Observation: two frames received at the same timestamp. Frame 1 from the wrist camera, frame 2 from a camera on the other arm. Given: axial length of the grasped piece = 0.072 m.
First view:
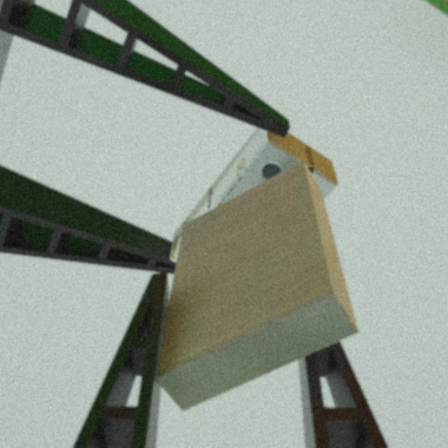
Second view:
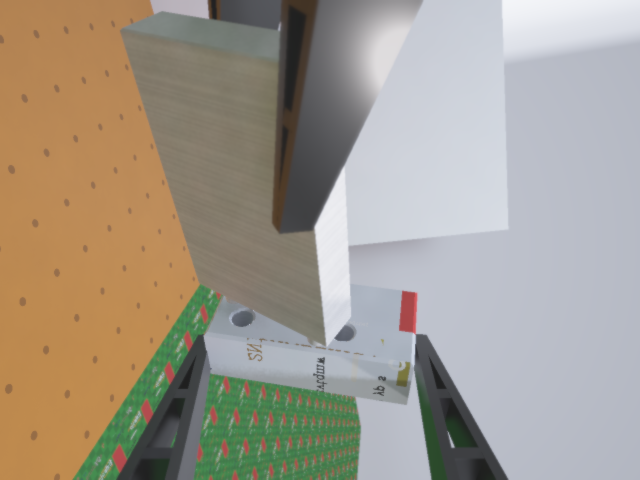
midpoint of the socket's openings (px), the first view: (245, 203)
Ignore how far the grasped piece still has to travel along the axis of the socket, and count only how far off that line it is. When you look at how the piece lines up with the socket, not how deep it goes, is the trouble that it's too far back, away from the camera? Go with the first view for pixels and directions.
No
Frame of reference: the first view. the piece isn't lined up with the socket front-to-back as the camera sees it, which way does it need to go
back, away from the camera
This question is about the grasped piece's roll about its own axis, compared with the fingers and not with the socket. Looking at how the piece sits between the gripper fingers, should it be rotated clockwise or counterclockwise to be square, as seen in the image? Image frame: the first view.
Clockwise
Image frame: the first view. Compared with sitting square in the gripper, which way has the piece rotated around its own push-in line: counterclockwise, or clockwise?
It has rotated counterclockwise, by 31 degrees.
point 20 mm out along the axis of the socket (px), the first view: (246, 241)
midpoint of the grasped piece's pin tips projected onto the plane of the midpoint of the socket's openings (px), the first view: (251, 192)
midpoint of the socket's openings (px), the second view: (291, 324)
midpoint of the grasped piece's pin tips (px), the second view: (274, 317)
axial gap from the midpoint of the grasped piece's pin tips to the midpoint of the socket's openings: 2.5 mm
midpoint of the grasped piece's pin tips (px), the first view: (251, 196)
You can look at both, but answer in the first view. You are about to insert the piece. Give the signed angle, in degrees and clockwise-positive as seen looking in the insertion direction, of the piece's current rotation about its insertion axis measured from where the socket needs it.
+24°
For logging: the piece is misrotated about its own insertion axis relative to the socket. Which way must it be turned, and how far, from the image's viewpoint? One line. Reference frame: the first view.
counterclockwise 24 degrees
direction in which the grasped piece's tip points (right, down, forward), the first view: [0.03, -0.39, 0.92]
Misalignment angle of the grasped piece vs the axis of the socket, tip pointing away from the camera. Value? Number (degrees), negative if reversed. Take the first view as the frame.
6
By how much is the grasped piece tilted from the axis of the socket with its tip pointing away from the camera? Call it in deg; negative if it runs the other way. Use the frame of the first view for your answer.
6
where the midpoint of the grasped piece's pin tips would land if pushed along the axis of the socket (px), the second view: (275, 324)
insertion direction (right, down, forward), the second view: [0.00, 0.79, 0.62]
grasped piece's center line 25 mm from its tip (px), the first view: (252, 237)
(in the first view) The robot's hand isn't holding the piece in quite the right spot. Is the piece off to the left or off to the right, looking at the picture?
It's off to the right.
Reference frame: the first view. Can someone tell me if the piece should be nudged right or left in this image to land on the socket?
It should be nudged left.
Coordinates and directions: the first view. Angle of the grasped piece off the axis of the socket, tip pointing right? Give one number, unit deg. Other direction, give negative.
1
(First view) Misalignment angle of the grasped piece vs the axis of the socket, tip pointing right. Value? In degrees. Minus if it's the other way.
1
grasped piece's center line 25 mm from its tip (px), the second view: (261, 244)
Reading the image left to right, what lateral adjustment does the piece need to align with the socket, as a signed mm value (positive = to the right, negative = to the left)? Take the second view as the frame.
+4.3 mm
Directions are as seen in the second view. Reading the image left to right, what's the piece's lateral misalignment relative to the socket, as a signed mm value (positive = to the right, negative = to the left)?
-4.3 mm
